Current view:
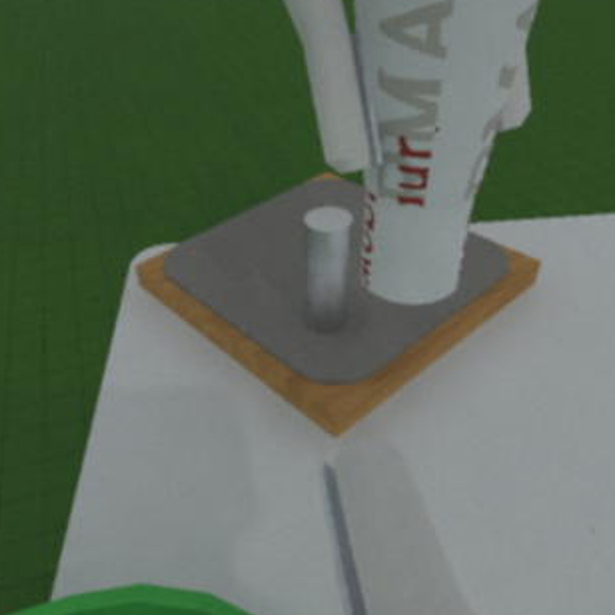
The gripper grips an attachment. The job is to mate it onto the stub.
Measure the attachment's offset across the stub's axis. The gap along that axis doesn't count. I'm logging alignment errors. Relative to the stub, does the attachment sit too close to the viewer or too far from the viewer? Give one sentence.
It sits too close to the viewer.
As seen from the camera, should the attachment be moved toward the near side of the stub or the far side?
far
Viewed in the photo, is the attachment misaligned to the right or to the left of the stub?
Right
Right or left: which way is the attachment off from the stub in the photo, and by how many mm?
Right, 15.9 mm
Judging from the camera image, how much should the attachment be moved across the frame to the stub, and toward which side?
15.9 mm toward the left
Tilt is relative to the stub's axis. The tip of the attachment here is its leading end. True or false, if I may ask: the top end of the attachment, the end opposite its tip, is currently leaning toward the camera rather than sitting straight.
False
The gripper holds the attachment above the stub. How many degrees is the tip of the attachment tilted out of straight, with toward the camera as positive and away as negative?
+3°
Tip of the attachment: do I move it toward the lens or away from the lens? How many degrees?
Away from the lens, 3°
